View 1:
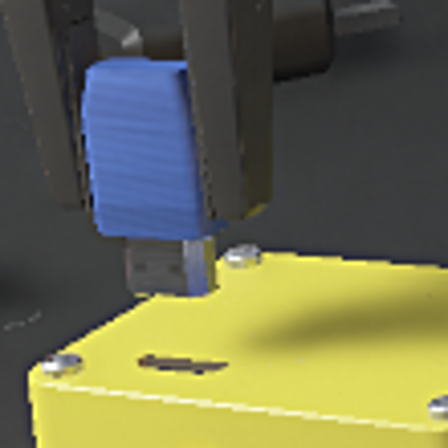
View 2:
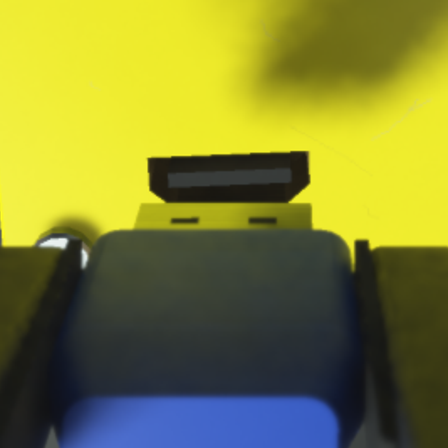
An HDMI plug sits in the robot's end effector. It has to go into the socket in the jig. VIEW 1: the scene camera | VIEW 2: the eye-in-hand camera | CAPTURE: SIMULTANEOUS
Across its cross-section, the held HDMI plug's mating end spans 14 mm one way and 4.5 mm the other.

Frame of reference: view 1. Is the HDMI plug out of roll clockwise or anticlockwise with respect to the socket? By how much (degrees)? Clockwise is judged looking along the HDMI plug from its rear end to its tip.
2° clockwise

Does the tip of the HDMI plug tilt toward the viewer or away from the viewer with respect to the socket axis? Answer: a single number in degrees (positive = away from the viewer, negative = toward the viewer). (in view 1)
-1

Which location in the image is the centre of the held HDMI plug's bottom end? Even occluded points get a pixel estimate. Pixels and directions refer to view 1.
(170, 291)

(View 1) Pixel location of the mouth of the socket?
(179, 364)

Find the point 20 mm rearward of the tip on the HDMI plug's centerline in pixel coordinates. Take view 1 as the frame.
(152, 156)

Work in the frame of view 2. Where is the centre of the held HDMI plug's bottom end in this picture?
(226, 227)

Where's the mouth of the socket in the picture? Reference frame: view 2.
(229, 180)

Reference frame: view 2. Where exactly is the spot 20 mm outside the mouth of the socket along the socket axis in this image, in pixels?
(225, 271)

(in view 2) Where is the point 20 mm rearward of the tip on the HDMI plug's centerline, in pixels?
(213, 338)

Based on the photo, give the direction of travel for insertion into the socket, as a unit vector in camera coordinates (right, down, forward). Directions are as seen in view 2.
[-0.01, -0.23, 0.97]

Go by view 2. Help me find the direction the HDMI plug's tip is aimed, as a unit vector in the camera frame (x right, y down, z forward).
[0.01, -0.23, 0.97]

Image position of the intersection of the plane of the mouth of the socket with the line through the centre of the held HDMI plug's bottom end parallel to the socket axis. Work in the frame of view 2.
(228, 181)

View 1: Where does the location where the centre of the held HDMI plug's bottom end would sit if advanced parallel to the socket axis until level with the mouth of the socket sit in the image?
(178, 365)
